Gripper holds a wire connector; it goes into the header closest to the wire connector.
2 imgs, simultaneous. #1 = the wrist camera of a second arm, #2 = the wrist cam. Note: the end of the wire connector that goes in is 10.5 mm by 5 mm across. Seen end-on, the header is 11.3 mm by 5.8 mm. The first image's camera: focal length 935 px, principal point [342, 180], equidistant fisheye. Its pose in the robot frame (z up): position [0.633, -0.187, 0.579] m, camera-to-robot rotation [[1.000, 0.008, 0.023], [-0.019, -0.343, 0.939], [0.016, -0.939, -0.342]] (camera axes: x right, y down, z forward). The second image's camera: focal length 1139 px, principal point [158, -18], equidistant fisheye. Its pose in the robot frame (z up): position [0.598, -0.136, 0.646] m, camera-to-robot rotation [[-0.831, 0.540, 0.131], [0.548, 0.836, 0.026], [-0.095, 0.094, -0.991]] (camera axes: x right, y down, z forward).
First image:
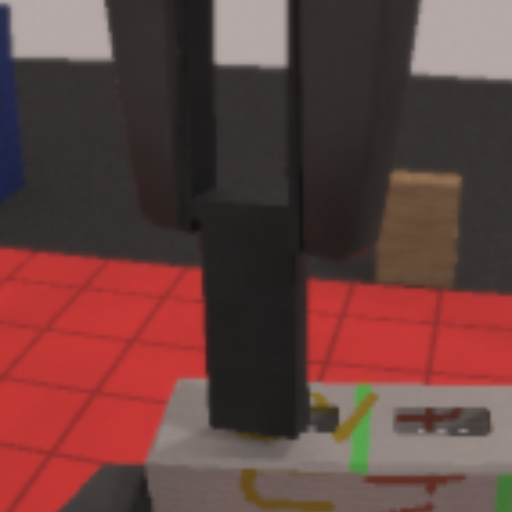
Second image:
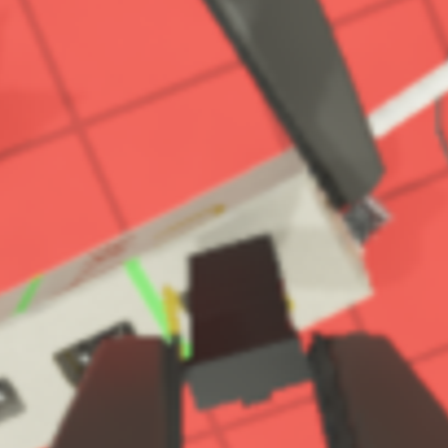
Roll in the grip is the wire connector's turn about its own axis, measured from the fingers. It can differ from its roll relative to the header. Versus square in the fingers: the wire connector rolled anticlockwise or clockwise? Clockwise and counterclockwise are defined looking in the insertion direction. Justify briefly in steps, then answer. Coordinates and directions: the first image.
Across its tip, its midline runs from [216, 419] to [304, 431]
Square in the fingers, that would run from [223, 414] to [297, 437]
So it's rolled about 17° anticlockwise
Answer: Anticlockwise
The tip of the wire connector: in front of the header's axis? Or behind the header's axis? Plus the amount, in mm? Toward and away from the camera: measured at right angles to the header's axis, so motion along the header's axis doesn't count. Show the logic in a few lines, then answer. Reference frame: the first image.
The first image: tip at [259, 425], header at [290, 417]
The second image: tip at [233, 260], header at [227, 294]
Let g be the gap along the axis, d the offset away from the first image's camera, and s the offset to the right in the first image
s ≈ -3.6 mm
In the first image it looks -0.8 mm out along the axis: 0.82 g + 0.57 d + 0.01 s = -0.8
In the second image it looks 0.5 mm across the axis (right is positive): 0.63 d - 0.77 s = 0.5
Solving: g = 1.6 mm, d = -3.6 mm
Answer: In front, 3.6 mm
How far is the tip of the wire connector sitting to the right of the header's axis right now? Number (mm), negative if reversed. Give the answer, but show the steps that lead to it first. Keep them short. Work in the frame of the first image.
Tip at [259, 425], header at [290, 417]
Gap along the axis ≈ 1.6 mm
Pushed straight in, it lands at [260, 437]
Its miss has a component of 31.0 px to the left
Scale that way ≈ 8.7 px/mm
Offset = 31.0 / 8.7 = 3.6 mm
Answer: -3.6
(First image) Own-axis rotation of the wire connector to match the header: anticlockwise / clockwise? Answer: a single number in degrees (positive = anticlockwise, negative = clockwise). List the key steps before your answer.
Across its tip, its midline runs from [216, 419] to [304, 431]
Matched to the header, that would run from [213, 423] to [306, 427]
So it's rolled about 12° clockwise
Answer: 12
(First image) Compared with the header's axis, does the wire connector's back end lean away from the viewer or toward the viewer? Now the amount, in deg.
Away, 8°
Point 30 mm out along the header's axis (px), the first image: [280, 175]
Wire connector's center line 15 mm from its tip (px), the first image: [255, 300]
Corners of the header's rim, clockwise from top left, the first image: [245, 402], [340, 405], [337, 433], [238, 430]
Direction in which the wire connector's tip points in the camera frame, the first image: [0.00, 0.98, 0.20]
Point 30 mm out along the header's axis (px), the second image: [222, 401]
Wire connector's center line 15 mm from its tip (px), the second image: [241, 321]
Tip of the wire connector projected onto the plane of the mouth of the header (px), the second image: [233, 255]
